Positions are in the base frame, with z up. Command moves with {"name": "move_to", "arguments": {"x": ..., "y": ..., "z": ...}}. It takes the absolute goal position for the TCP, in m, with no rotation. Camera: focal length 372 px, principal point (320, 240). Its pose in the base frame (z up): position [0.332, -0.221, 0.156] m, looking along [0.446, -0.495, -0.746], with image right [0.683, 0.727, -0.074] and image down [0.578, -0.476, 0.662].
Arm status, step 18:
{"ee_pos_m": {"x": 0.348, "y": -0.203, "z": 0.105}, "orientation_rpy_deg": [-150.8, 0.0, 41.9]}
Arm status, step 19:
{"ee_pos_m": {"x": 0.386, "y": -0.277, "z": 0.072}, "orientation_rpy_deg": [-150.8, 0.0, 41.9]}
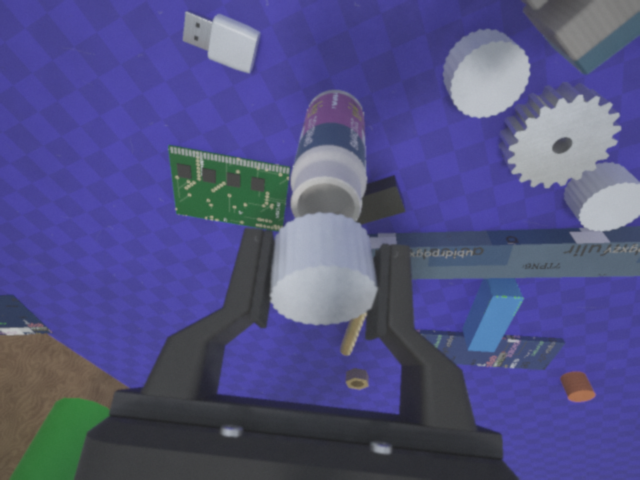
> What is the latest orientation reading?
[-150.8, 0.0, 41.9]

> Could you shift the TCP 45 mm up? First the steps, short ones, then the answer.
Now at {"x": 0.386, "y": -0.277, "z": 0.072}
Move by {"x": 0.000, "y": 0.000, "z": 0.045}
x: 0.386 + 0.000 = 0.386
y: -0.277 + 0.000 = -0.277
z: 0.072 + 0.045 = 0.117
Answer: {"name": "move_to", "arguments": {"x": 0.386, "y": -0.277, "z": 0.117}}

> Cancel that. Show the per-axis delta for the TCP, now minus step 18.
{"x": 0.038, "y": -0.074, "z": -0.033}

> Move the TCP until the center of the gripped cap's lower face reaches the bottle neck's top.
{"name": "move_to", "arguments": {"x": 0.385, "y": -0.276, "z": 0.053}}
